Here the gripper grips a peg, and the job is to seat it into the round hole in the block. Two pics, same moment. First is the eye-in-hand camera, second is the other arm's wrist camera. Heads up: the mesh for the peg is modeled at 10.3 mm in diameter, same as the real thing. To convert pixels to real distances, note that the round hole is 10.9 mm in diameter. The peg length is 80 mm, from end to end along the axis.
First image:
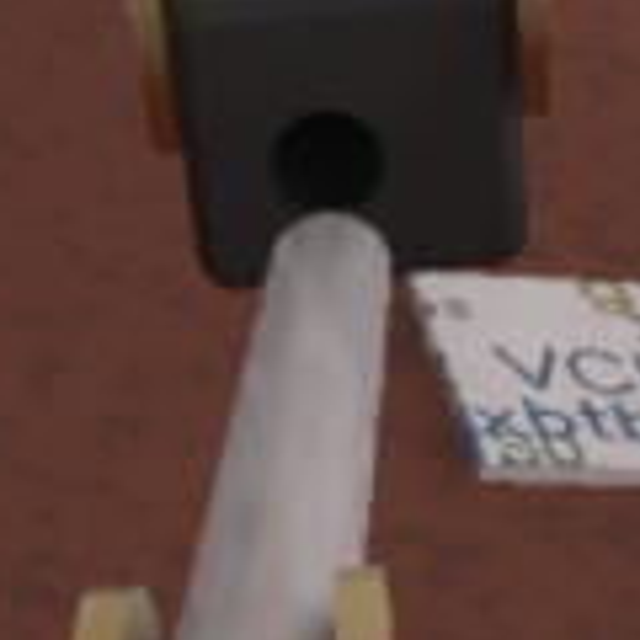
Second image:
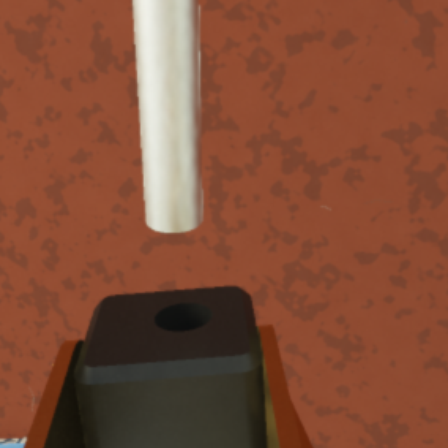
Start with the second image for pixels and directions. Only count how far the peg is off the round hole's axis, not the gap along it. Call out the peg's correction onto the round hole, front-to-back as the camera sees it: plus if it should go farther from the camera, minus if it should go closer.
-1.6 mm
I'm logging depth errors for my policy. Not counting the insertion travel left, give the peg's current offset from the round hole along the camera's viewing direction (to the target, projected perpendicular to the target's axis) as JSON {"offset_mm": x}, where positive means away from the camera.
{"offset_mm": 1.6}
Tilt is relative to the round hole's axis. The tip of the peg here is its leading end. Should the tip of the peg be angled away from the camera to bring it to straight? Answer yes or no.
no
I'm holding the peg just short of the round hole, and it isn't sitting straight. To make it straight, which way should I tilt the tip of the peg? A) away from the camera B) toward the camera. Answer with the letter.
B
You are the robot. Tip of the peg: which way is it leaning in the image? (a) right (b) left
b
